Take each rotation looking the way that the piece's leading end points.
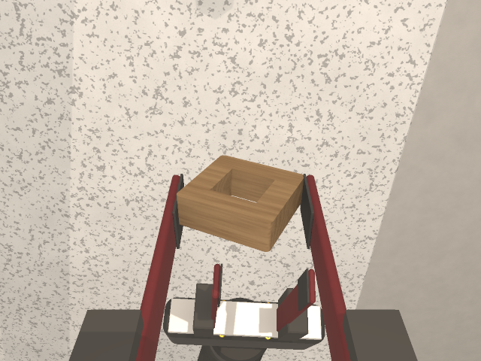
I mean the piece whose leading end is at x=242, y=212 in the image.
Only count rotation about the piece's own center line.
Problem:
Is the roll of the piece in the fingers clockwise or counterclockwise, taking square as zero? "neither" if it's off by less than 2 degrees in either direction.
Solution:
clockwise
